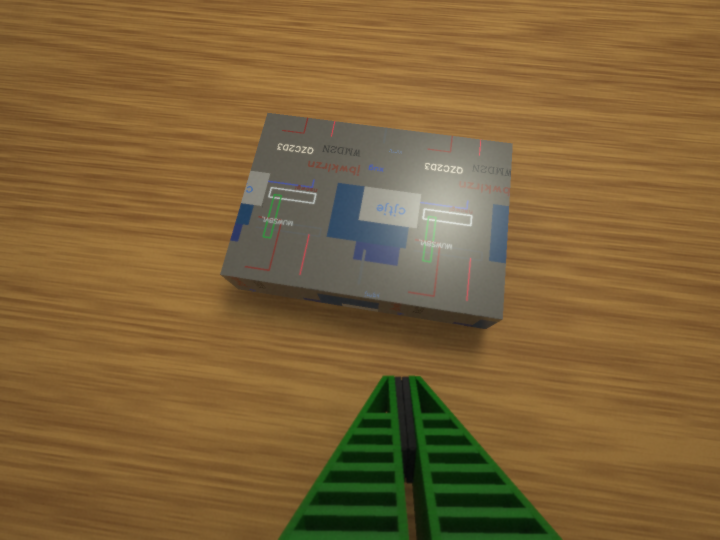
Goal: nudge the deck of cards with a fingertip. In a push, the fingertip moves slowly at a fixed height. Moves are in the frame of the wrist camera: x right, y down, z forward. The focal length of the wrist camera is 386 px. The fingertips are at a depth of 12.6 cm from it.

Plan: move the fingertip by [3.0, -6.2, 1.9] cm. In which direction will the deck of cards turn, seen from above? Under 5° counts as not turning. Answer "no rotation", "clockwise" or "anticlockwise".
anticlockwise

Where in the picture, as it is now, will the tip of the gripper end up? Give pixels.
[473, 212]

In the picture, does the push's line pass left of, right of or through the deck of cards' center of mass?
Right of it
